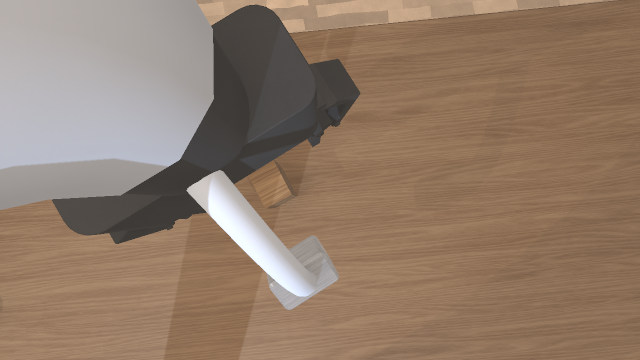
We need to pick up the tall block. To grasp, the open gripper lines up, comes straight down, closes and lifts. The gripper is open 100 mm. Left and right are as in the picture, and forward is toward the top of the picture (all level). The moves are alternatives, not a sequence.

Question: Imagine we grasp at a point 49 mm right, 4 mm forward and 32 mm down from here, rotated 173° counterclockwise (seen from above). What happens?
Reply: A finger hits the tall block on the way in.

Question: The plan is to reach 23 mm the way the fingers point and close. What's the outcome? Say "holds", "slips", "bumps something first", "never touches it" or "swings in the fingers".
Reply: holds

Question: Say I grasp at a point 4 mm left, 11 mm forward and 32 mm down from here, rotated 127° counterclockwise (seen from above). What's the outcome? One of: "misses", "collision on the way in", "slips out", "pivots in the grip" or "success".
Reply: slips out
